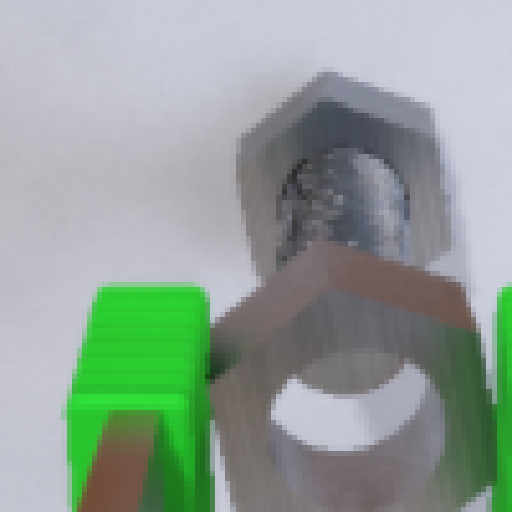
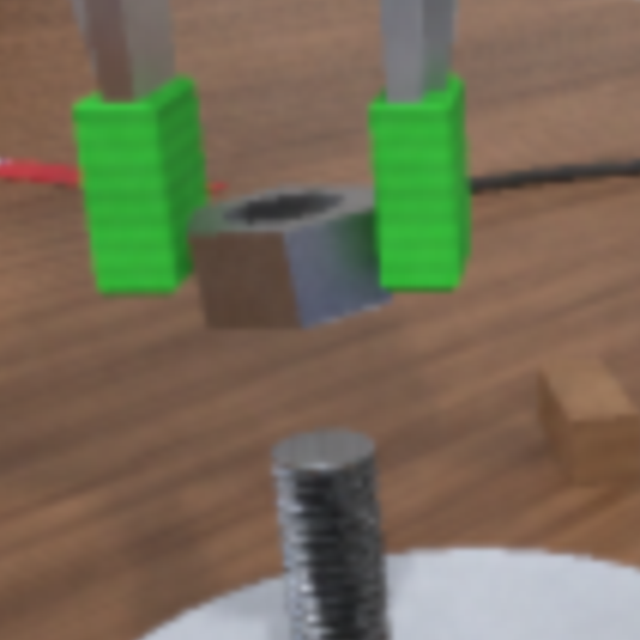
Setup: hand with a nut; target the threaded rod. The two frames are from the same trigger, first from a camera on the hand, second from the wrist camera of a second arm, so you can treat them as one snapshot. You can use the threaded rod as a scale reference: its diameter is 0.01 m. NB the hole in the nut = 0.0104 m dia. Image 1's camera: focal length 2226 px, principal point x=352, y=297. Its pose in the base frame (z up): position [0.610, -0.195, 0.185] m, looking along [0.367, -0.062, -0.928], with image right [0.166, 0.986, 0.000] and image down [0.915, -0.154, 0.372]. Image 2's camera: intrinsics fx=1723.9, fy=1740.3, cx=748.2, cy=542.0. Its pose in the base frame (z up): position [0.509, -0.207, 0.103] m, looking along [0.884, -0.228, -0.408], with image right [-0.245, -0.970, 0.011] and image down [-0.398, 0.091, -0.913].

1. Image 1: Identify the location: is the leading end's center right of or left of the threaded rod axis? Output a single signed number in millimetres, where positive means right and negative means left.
0
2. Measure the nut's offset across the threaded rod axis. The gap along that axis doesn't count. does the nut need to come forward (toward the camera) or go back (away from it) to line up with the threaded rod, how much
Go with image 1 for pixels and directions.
back, 4 mm
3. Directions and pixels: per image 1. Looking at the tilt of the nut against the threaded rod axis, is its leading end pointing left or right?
left
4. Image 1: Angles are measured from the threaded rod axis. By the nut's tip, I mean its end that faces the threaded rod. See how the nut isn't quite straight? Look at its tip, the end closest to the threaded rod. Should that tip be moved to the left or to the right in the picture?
Right
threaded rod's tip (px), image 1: x=343, y=334
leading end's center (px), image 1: x=344, y=373
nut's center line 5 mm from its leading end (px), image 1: x=352, y=407
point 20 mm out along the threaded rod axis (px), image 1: x=342, y=462
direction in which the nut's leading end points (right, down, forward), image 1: [-0.10, -0.37, 0.92]
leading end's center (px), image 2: x=301, y=302
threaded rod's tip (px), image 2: x=323, y=446
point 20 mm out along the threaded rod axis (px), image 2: x=303, y=237
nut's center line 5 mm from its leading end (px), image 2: x=290, y=247
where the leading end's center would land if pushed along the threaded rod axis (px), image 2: x=316, y=461
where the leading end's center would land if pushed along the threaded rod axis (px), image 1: x=345, y=284
